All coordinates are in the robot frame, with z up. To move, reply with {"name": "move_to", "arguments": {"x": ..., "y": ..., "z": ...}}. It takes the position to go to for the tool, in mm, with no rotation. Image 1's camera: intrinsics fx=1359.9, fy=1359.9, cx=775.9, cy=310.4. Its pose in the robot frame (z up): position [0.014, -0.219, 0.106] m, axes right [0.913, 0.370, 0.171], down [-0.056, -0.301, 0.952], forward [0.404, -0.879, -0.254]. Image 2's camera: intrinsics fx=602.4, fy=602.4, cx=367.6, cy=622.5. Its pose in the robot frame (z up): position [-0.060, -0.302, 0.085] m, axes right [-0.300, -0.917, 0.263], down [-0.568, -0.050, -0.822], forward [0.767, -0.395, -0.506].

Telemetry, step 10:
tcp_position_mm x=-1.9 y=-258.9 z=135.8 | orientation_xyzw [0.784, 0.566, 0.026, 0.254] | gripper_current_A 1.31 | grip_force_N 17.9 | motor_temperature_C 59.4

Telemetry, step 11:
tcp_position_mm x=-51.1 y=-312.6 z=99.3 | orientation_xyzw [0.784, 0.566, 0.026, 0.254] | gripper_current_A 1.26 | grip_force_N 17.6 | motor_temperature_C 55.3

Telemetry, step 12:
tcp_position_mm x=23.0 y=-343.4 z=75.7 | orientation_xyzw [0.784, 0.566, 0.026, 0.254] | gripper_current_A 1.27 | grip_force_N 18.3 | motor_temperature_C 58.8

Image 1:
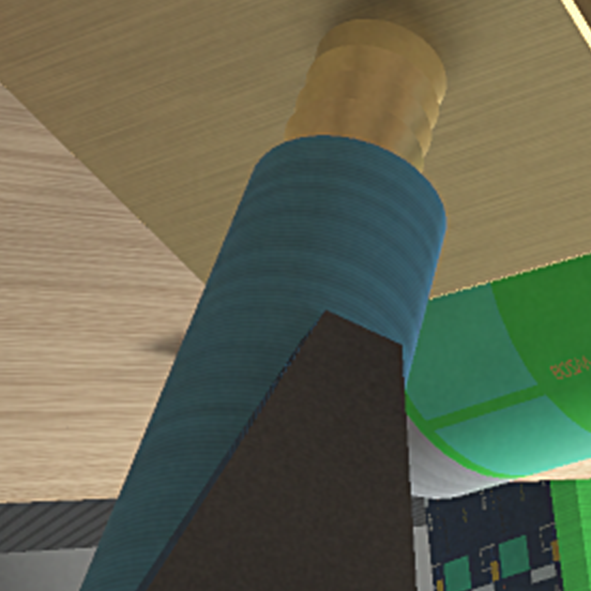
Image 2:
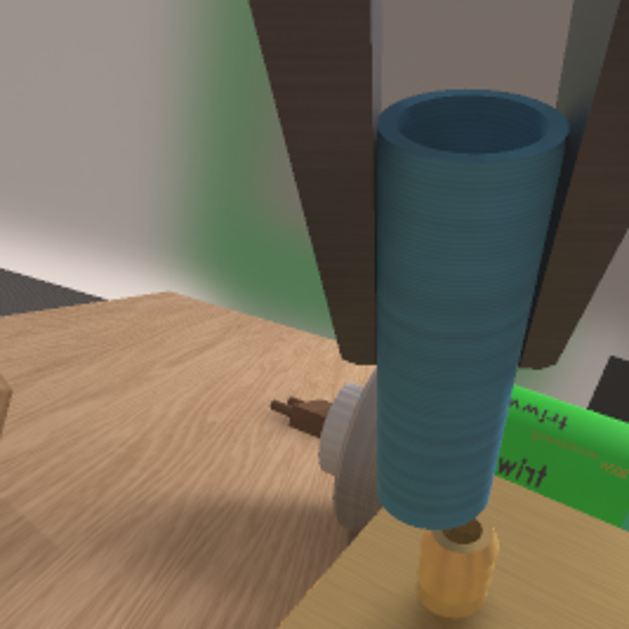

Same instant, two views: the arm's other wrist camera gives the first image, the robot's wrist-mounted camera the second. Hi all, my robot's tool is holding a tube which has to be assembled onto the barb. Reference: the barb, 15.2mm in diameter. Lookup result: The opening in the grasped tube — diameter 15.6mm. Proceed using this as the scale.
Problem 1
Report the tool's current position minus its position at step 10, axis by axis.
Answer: x=24.9 y=-84.5 z=-60.1
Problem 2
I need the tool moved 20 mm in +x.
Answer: {"name": "move_to", "arguments": {"x": 43.0, "y": -343.4, "z": 75.7}}
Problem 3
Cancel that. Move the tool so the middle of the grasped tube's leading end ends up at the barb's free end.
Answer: {"name": "move_to", "arguments": {"x": 24.0, "y": -352.7, "z": 68.6}}
